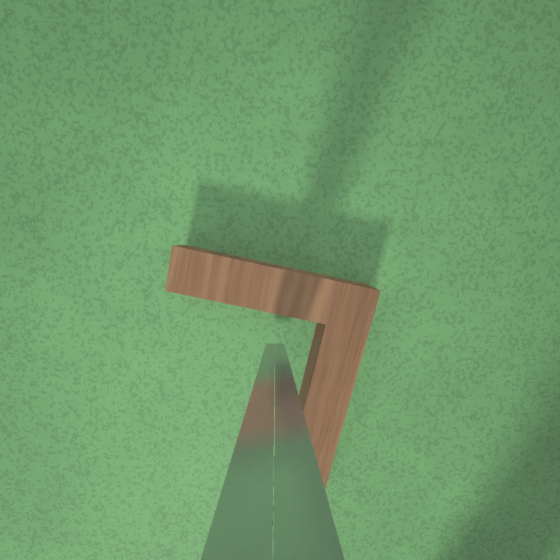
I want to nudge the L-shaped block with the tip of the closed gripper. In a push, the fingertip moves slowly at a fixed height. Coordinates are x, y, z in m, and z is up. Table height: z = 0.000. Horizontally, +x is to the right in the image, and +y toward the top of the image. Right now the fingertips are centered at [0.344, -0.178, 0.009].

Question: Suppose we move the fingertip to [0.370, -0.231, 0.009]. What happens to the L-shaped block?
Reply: It slides, and turns counterclockwise by about 10° (seen from above).
